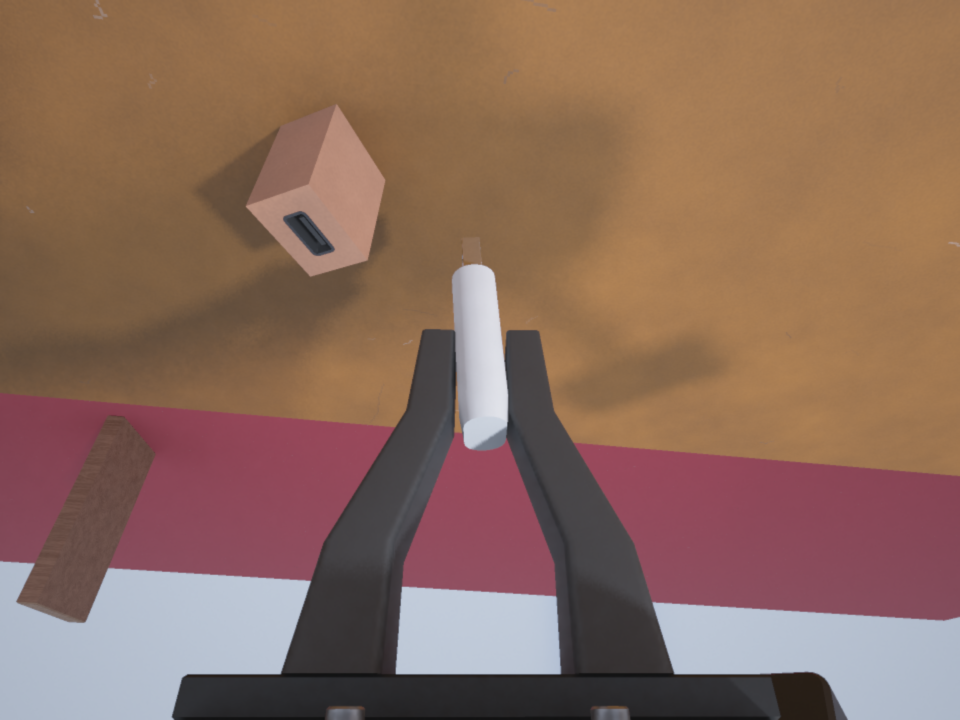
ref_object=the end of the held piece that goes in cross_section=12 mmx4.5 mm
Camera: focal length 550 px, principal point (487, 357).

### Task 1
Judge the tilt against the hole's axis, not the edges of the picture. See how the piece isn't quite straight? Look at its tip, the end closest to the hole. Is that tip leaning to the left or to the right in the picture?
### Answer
Left
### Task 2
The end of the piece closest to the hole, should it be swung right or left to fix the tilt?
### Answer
It should be swung right.
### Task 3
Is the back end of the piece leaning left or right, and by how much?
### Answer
Right, 6°
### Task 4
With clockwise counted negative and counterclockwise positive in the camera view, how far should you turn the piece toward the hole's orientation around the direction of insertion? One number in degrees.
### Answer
+22°
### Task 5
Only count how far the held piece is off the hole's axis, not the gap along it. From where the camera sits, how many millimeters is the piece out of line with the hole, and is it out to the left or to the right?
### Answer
41.1 mm, to the right
